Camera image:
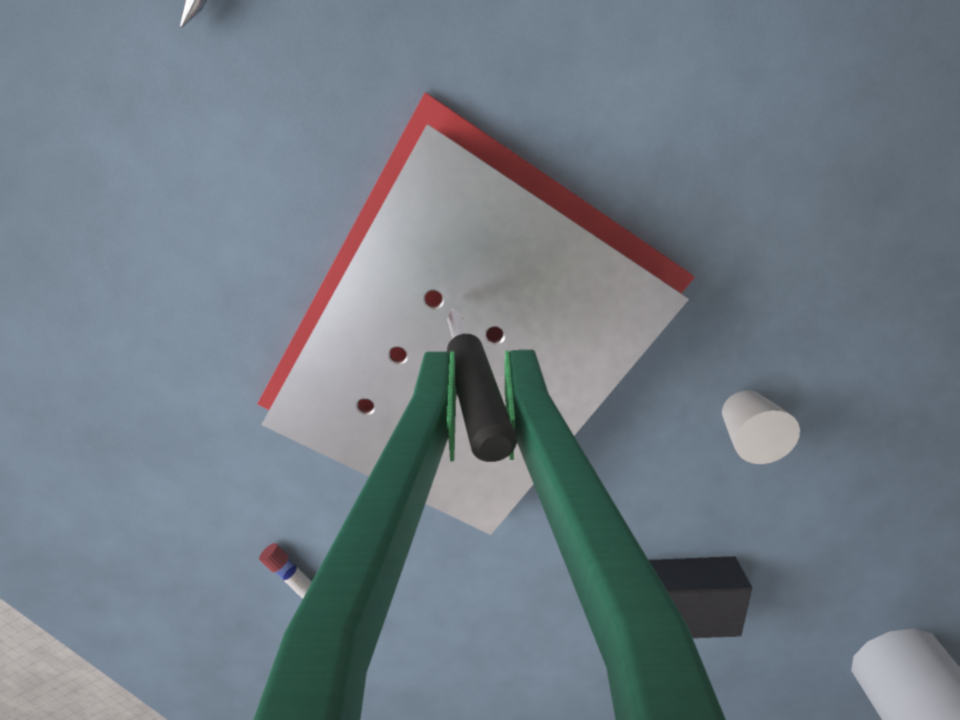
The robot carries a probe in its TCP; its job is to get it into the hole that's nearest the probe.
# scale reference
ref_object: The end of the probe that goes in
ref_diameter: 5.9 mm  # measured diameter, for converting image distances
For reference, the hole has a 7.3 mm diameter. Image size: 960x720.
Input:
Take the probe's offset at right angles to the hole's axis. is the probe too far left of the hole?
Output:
no
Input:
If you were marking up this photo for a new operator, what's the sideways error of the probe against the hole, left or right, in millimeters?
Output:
Right, 7.9 mm
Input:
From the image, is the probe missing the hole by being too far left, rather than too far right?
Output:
No
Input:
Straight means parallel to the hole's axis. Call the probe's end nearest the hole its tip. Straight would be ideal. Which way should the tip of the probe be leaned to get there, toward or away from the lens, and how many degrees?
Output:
Away from the lens, 2°
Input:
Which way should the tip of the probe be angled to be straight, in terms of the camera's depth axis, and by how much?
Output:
Away from the camera, 2°
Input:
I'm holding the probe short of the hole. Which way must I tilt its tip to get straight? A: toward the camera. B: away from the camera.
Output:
B
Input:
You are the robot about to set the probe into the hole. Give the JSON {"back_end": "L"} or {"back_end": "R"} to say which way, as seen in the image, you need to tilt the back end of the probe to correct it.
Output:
{"back_end": "L"}
